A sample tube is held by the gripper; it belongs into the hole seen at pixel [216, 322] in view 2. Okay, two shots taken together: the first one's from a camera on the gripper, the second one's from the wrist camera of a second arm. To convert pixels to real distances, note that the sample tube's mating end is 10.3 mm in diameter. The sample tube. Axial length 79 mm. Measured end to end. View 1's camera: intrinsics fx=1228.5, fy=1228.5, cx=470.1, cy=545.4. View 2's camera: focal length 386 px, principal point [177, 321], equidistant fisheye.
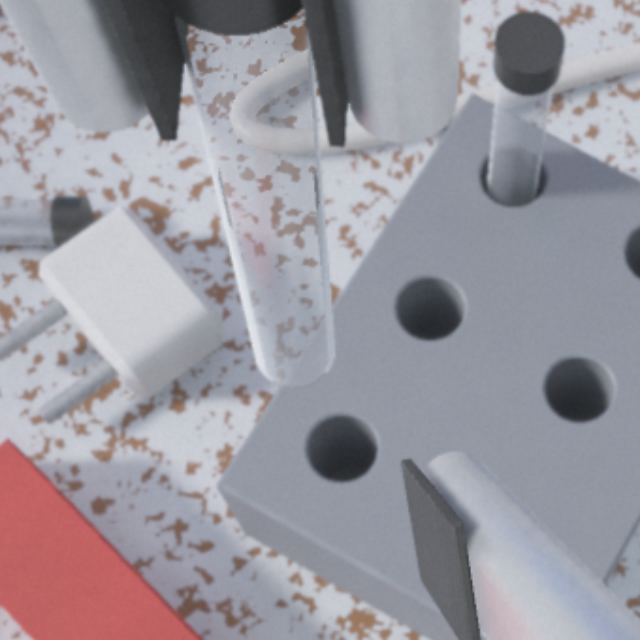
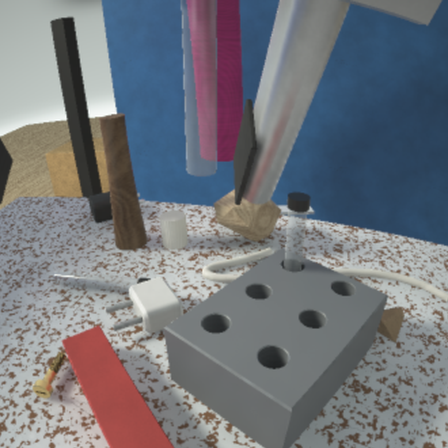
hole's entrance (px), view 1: [342, 447]
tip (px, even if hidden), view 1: [295, 352]
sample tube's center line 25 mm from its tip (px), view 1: [281, 263]
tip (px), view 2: [201, 171]
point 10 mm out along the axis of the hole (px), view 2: [215, 306]
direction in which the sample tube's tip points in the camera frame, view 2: [0.03, 0.75, 0.66]
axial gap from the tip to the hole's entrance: 80.0 mm
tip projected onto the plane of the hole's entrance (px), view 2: [209, 341]
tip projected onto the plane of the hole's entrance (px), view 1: [340, 513]
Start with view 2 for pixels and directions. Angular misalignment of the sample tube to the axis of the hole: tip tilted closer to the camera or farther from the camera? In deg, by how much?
0°
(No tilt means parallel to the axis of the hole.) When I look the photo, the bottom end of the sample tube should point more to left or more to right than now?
right
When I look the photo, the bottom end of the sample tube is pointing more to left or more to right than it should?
left
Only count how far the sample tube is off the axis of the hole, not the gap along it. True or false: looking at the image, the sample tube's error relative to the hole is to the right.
False
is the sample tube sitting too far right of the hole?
no
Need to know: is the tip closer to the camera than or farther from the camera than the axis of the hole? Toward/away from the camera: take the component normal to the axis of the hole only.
closer
